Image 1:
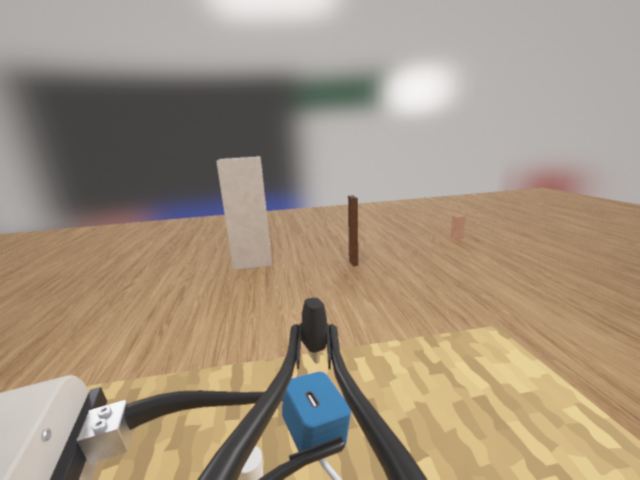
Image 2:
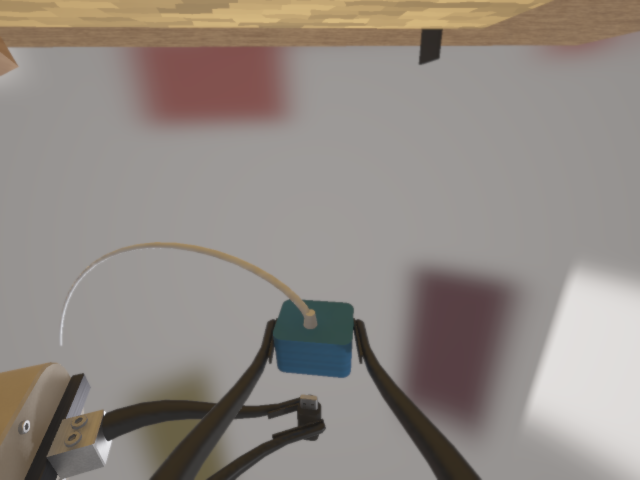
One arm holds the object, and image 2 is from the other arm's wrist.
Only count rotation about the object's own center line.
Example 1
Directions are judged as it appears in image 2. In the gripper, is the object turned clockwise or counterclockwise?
Clockwise
